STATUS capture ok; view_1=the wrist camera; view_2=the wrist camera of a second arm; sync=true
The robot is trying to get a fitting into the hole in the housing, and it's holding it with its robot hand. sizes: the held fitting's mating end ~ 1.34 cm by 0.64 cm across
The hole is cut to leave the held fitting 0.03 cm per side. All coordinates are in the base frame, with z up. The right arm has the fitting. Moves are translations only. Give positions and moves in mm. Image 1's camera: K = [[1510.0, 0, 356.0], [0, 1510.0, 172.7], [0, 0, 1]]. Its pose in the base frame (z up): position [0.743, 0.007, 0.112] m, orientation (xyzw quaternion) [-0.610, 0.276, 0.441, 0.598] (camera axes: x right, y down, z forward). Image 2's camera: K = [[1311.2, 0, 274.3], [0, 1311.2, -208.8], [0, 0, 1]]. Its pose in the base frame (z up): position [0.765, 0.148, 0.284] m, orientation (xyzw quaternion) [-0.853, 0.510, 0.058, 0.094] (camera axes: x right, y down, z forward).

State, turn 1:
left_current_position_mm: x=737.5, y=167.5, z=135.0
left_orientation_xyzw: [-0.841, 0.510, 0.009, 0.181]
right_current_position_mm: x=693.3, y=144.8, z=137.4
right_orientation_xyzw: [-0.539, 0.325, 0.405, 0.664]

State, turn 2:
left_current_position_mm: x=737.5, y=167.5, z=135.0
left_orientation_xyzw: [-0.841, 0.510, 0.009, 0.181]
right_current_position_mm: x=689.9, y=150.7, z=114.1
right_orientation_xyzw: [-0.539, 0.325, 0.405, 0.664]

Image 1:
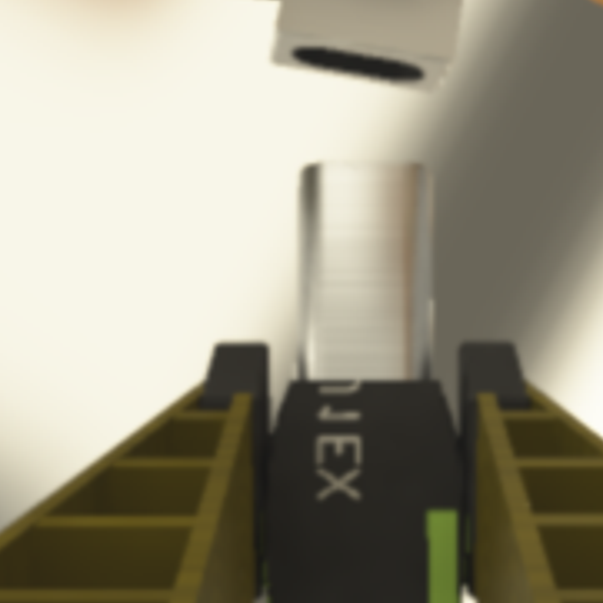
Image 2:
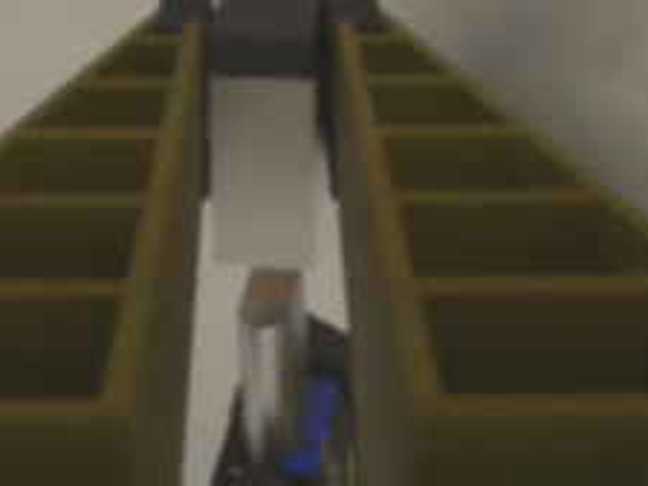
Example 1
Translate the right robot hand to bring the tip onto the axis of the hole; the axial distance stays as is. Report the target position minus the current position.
x=-0.3, y=-1.1, z=2.0
